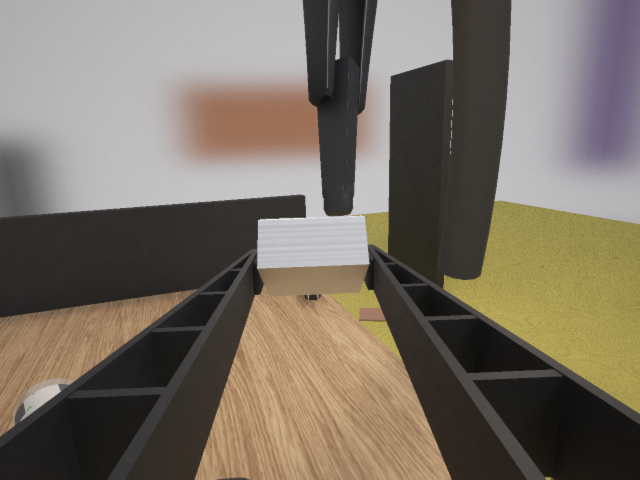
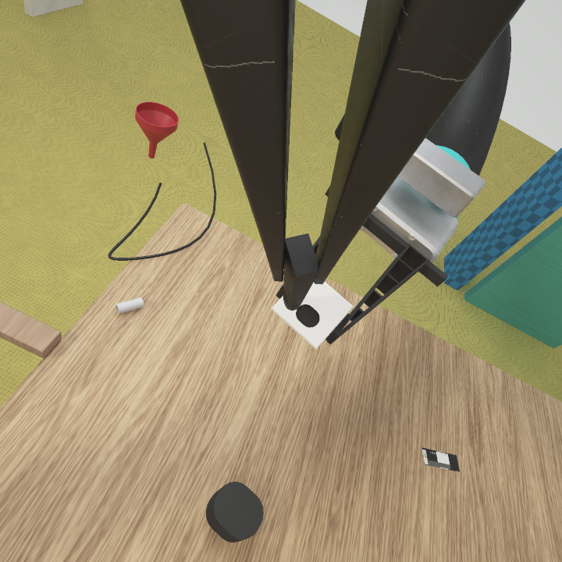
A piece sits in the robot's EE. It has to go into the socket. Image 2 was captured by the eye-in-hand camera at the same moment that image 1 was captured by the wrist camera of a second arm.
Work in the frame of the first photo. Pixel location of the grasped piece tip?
(338, 213)
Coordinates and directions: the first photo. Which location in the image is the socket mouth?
(309, 242)
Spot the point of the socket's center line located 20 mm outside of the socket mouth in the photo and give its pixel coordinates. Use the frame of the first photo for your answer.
(307, 192)
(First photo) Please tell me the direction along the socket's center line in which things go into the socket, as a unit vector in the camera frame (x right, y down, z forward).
[0.04, 0.92, -0.39]
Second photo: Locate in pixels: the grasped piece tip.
(291, 301)
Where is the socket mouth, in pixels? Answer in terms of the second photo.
(307, 315)
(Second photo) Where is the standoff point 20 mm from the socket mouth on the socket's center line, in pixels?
(308, 312)
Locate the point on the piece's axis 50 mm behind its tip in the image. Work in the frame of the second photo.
(299, 264)
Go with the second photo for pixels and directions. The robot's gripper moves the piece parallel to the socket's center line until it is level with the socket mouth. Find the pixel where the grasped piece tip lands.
(291, 303)
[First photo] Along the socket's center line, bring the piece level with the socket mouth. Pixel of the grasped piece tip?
(340, 242)
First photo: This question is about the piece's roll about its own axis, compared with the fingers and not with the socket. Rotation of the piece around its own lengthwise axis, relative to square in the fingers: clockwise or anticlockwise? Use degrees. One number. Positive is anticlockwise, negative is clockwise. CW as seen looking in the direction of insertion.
+18.9
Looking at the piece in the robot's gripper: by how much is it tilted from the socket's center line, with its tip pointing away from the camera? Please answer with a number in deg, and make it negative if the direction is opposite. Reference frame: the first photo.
+10.1
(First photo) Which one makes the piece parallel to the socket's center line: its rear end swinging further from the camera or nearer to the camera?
Further
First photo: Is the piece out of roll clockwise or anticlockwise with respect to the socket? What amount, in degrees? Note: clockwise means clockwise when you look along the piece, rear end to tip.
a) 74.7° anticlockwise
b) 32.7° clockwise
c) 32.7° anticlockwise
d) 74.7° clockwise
b
